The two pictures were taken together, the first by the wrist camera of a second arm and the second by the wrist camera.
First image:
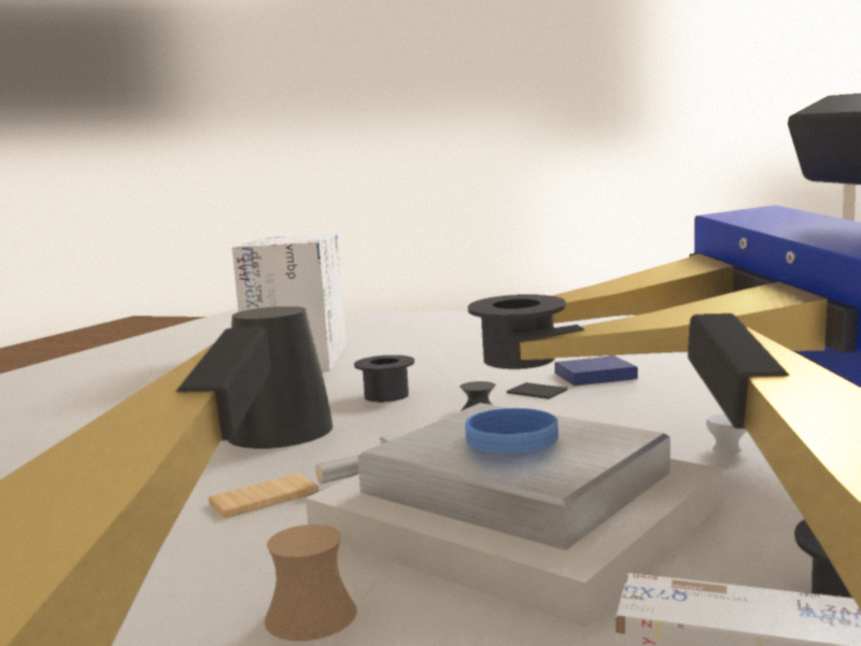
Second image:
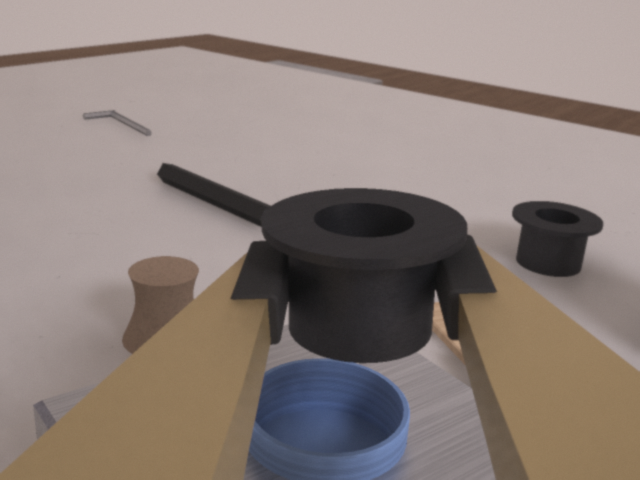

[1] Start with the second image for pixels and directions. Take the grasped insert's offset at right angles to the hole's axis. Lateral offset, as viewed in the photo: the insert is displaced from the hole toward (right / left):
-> Right

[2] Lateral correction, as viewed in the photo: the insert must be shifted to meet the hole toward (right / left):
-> Left

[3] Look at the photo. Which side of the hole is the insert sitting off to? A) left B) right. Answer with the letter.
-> B

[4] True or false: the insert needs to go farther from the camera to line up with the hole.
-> True

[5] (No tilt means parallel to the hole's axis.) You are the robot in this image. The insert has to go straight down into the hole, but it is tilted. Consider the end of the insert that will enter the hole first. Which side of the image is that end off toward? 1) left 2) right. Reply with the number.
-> 2

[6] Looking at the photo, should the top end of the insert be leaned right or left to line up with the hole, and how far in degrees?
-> Right, 3°

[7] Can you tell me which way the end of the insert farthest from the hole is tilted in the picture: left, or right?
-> Left
